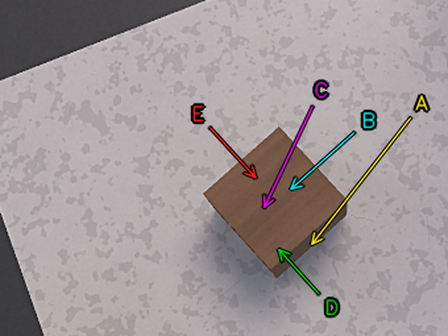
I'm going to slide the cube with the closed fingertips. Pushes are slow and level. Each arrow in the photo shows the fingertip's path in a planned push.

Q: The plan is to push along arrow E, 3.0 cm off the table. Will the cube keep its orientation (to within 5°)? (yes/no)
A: yes
